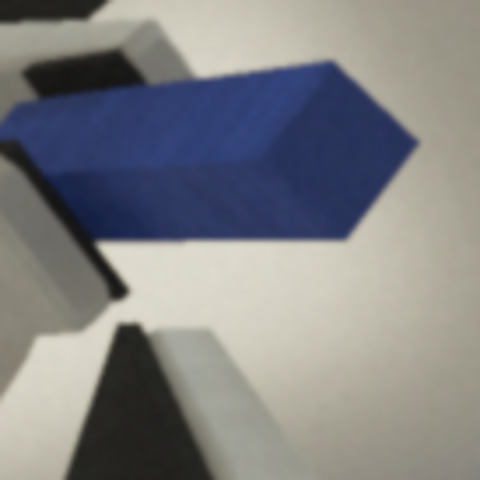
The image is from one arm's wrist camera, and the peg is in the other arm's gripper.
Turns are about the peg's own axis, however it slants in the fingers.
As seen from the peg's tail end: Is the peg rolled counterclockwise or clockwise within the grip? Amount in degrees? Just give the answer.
Clockwise, 11 degrees

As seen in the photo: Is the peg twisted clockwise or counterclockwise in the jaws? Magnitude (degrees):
Counterclockwise, 11 degrees

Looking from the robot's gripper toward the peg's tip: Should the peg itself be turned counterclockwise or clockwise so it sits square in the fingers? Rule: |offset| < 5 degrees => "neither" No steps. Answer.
Counterclockwise

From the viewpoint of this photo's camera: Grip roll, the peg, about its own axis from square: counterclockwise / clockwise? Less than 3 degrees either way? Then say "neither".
Counterclockwise
